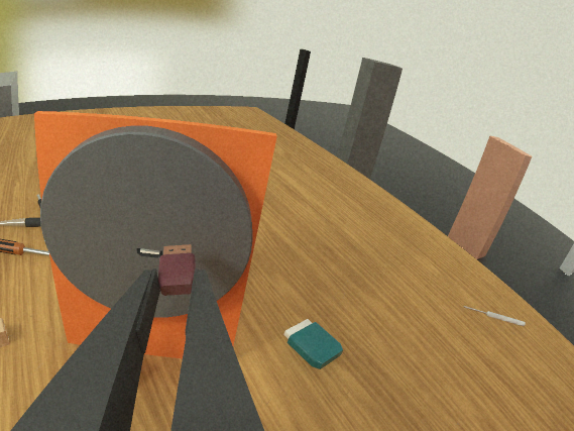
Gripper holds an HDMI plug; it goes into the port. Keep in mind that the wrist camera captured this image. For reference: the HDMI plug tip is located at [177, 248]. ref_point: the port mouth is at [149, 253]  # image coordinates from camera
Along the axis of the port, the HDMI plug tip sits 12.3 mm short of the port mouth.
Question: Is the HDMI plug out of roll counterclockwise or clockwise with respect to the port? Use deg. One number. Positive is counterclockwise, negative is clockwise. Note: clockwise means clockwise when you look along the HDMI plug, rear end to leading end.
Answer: 9
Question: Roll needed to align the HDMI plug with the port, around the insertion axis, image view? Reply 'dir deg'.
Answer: cw 9
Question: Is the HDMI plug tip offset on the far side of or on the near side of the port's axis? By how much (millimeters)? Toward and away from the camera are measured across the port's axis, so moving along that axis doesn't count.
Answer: 17 mm to the near side
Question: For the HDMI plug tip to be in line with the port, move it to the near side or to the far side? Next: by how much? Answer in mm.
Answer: 17 mm to the far side
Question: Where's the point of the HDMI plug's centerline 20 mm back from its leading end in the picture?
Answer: [177, 273]
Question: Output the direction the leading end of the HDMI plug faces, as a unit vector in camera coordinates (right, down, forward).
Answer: [-0.12, -0.58, 0.81]
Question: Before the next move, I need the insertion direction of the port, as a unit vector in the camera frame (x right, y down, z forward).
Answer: [-0.02, -0.57, 0.82]
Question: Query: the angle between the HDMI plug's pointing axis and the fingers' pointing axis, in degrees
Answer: 7
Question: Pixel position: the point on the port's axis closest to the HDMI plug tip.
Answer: [145, 266]
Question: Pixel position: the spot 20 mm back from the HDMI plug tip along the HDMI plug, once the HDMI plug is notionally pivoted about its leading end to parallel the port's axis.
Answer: [173, 272]
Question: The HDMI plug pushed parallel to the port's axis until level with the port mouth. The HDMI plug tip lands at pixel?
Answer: [180, 235]
